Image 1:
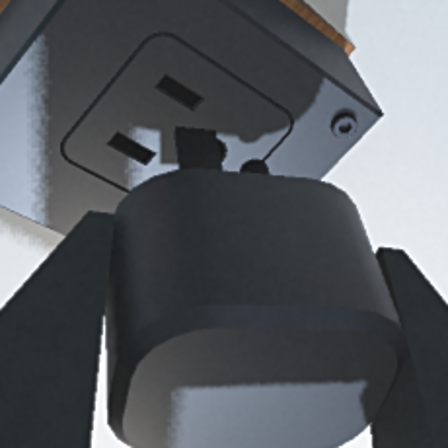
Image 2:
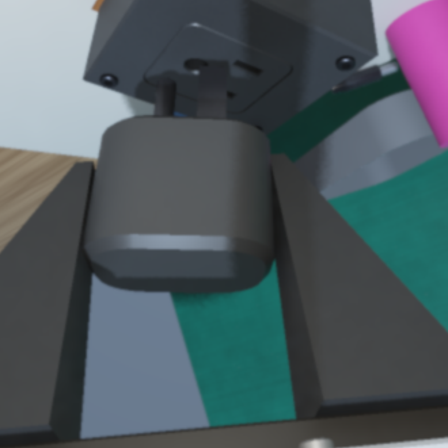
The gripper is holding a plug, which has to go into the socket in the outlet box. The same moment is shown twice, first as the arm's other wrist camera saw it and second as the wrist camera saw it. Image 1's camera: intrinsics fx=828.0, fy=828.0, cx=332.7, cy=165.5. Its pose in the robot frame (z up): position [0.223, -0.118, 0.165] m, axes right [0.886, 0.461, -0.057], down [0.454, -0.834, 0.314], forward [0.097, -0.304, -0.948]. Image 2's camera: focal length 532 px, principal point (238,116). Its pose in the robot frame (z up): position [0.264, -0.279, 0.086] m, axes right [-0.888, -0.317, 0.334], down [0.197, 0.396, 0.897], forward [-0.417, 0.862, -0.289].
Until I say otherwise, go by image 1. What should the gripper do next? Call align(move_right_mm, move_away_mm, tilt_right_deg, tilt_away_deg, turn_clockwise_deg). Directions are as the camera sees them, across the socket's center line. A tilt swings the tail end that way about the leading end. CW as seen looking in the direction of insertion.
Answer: align(-4.7, -4.1, 3, -2, 28)

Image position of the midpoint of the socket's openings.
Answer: (181,136)

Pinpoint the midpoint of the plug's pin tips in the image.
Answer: (218,165)

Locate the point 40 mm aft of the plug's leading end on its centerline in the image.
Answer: (255,356)

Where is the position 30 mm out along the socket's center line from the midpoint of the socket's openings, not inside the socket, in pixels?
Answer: (208,253)

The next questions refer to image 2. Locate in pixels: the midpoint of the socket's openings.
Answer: (216,73)

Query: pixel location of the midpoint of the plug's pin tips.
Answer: (191,83)

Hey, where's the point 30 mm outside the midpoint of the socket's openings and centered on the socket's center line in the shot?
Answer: (208,183)

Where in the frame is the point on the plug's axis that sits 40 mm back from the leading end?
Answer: (181,240)

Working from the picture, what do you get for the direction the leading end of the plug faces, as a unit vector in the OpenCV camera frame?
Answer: [0.00, -0.82, 0.58]

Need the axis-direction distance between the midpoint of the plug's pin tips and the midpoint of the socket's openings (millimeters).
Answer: 4.8 mm

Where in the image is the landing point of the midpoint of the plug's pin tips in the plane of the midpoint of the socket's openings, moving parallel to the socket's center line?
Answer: (192,67)

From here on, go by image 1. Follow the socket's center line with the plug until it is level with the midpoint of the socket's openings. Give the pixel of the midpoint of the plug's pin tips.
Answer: (214,149)
